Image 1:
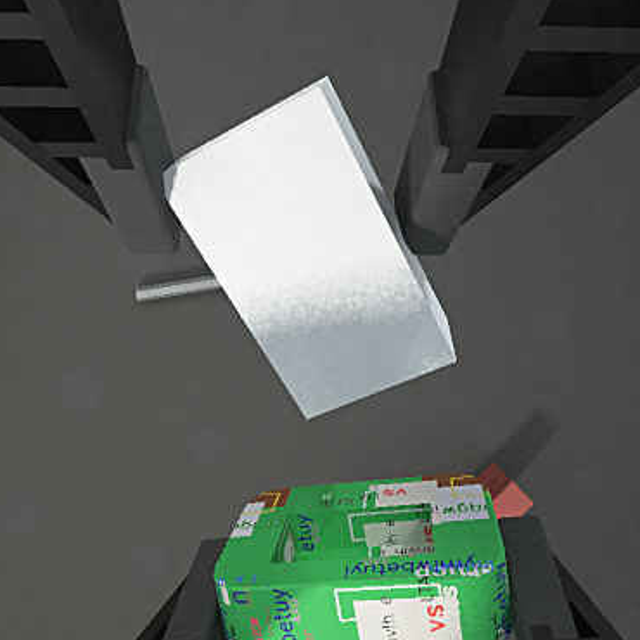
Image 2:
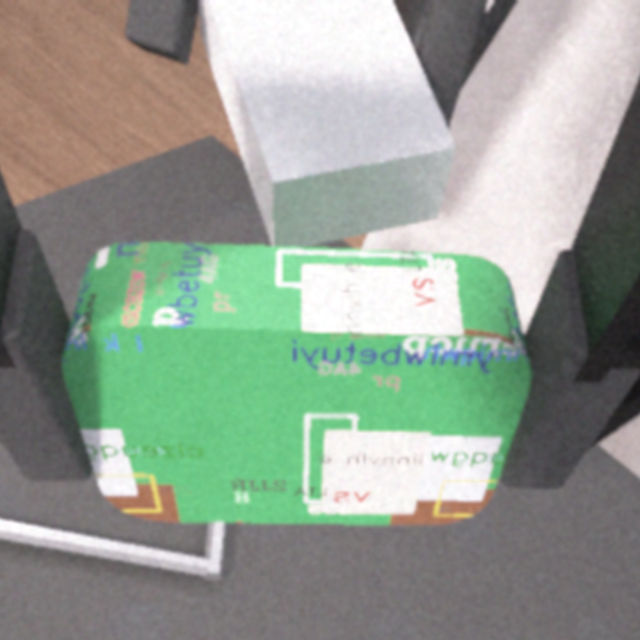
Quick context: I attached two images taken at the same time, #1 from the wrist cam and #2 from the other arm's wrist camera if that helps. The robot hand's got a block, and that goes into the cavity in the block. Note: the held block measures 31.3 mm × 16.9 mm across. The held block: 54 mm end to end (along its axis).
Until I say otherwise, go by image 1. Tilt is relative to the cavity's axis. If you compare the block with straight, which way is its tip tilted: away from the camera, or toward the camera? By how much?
Away from the camera, 12.0 degrees

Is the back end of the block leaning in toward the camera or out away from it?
toward

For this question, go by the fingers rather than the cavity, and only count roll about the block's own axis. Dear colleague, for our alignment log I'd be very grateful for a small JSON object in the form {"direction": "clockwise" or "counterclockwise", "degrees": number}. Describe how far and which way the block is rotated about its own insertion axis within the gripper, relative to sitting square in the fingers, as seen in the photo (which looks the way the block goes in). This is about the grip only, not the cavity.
{"direction": "clockwise", "degrees": 8.6}

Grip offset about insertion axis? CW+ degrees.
+8.6°

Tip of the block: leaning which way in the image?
Right

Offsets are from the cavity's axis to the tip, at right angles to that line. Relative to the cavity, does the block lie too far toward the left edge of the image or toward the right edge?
It lies too far toward the right edge.

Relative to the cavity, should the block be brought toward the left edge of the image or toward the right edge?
It should be brought toward the left edge.

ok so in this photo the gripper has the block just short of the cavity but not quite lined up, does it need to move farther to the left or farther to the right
farther to the left

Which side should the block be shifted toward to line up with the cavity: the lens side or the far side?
the far side

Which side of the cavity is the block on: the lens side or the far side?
the lens side

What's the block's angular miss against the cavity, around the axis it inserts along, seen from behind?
1.5 degrees clockwise

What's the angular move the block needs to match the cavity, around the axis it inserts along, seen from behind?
1.5 degrees counterclockwise
